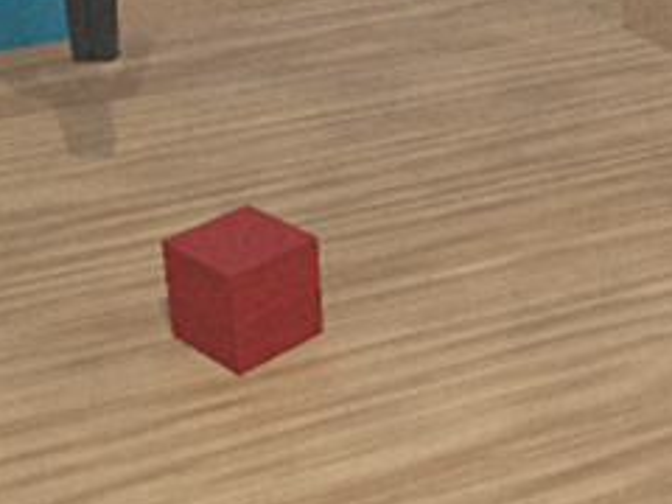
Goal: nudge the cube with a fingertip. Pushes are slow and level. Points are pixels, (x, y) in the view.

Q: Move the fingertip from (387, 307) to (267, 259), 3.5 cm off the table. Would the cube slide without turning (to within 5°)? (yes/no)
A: yes
